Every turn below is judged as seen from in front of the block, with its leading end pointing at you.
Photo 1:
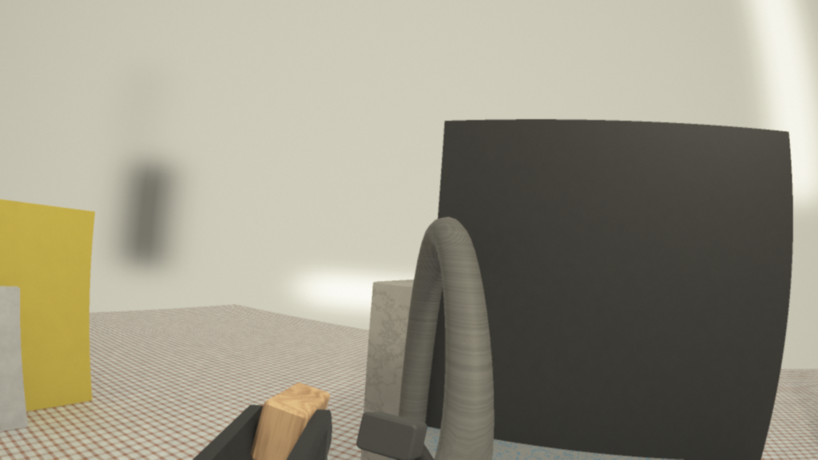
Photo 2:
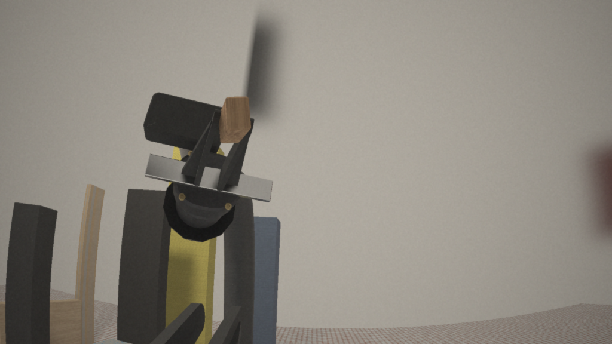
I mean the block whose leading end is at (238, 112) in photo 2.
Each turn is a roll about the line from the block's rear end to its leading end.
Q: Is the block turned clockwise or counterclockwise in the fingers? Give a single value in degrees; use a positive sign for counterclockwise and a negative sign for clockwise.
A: 17

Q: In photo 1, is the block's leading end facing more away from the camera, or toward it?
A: Away
